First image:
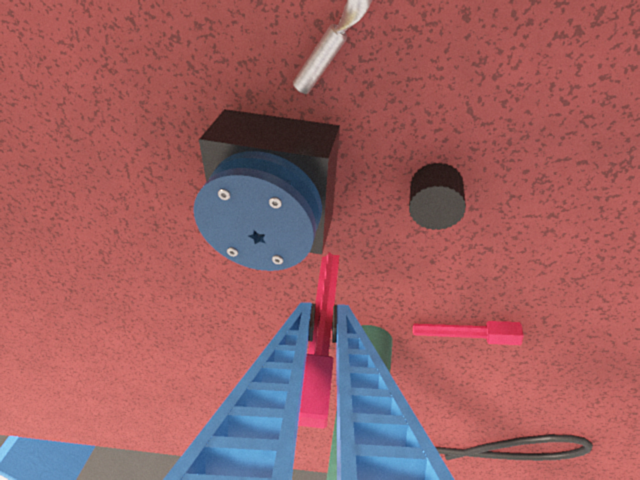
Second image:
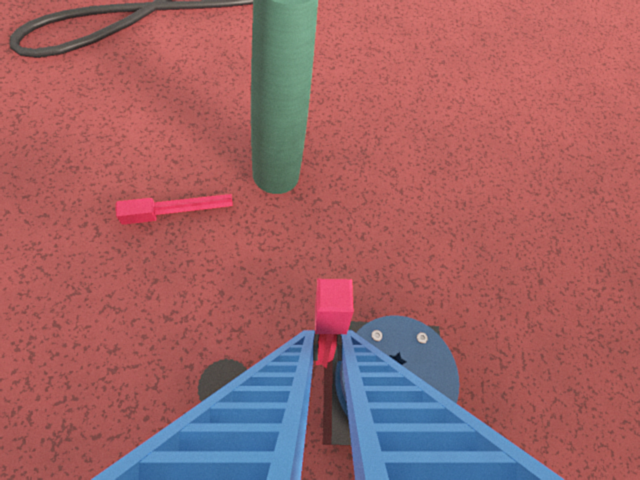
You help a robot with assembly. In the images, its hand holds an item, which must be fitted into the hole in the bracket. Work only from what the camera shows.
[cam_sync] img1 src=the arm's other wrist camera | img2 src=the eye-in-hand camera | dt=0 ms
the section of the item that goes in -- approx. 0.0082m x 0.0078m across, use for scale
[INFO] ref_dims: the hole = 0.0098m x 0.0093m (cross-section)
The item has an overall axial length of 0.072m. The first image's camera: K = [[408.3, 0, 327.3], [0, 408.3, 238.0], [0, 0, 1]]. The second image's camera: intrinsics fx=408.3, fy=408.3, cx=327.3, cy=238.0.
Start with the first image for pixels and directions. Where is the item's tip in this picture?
[331, 257]
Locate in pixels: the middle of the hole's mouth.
[257, 237]
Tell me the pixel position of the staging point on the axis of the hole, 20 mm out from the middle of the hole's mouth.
[243, 267]
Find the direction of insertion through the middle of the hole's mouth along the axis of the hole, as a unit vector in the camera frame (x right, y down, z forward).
[0.18, -0.66, 0.73]
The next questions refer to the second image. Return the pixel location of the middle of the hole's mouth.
[397, 361]
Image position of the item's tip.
[323, 359]
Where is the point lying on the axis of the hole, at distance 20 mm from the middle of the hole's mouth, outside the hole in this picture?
[410, 353]
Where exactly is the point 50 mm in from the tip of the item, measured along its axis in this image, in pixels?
[330, 319]
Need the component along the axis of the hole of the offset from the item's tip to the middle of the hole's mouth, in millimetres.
6.6 mm
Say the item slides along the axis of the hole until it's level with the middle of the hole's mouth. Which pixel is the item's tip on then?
[321, 362]
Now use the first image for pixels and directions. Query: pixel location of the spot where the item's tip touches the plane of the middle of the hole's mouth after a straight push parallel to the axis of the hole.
[334, 247]
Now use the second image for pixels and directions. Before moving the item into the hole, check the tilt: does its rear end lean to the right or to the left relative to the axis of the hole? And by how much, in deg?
Left, 5°
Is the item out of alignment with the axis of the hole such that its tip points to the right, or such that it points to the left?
Right
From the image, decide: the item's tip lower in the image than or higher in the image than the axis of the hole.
Lower
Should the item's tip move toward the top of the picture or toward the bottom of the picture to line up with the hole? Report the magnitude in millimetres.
Up, 1.3 mm
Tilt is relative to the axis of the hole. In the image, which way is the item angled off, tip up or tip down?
Tip down
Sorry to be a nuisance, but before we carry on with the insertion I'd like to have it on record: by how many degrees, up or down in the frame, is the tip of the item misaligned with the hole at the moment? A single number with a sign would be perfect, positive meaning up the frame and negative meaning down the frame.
-5°
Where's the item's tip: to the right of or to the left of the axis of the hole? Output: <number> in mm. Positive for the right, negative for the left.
-37.1
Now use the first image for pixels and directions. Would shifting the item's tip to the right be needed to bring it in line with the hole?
No
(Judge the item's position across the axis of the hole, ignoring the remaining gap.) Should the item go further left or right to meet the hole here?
left
